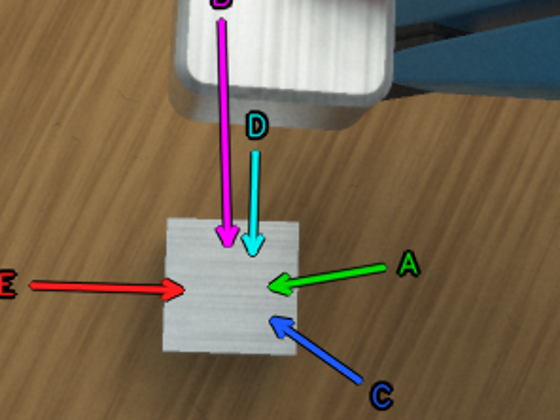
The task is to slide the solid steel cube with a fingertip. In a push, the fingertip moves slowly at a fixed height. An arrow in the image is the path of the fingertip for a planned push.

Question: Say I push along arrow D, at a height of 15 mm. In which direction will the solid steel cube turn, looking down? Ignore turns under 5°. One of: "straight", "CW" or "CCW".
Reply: CW
